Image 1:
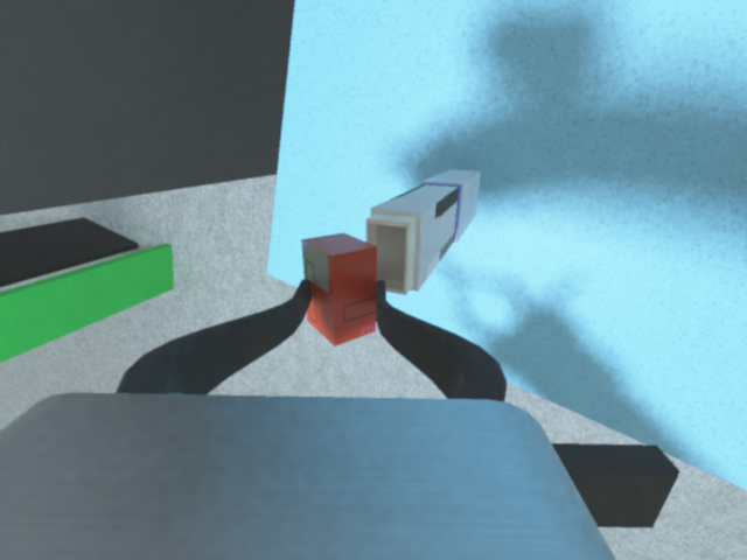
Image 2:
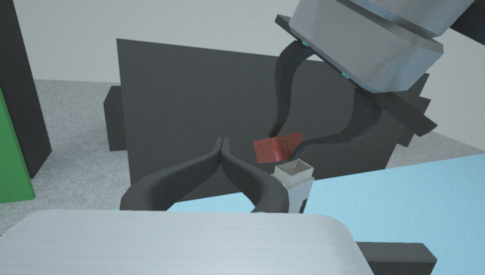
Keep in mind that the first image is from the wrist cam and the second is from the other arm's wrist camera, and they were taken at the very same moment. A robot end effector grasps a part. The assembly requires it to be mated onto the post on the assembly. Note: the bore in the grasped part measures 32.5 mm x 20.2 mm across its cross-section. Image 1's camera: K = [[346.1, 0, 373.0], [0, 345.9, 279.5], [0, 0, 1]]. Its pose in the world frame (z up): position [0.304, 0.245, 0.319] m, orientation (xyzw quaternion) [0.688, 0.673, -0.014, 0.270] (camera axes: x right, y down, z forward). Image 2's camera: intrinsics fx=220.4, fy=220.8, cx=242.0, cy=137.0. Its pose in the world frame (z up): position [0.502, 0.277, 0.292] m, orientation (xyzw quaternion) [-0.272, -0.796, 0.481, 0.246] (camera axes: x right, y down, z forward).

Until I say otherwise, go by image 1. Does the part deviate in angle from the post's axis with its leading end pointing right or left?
right
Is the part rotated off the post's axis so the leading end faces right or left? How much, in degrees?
32° right
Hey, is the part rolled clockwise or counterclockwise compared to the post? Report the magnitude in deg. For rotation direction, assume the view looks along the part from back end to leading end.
0°
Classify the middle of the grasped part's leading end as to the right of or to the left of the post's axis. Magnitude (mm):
9.1 mm left
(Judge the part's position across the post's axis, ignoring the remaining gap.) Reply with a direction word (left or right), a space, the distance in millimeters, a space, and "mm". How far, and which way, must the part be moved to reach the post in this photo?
right 9.1 mm
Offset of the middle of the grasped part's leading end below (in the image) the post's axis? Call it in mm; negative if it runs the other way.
+9.4
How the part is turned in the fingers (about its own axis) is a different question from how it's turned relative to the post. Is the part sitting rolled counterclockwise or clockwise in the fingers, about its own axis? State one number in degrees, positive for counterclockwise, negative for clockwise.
0
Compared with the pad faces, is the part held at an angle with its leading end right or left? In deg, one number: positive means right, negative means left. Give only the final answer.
+54
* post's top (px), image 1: (386, 257)
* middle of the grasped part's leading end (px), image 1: (360, 281)
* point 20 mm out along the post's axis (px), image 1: (366, 274)
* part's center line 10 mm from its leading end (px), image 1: (338, 286)
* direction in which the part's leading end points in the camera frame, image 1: [0.81, -0.22, 0.54]
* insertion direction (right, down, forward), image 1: [0.38, -0.35, 0.85]
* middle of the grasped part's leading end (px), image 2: (281, 158)
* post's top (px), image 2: (295, 166)
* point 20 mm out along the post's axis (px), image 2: (300, 146)
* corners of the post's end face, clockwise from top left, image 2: (275, 165), (298, 158), (313, 168), (291, 176)
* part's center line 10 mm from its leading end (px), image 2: (279, 146)
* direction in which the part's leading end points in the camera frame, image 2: [0.20, 0.98, -0.02]
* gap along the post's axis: 6.3 mm
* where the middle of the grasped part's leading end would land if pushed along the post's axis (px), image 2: (280, 164)
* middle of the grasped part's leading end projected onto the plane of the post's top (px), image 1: (366, 275)
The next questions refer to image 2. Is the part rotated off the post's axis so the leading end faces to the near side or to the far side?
near side
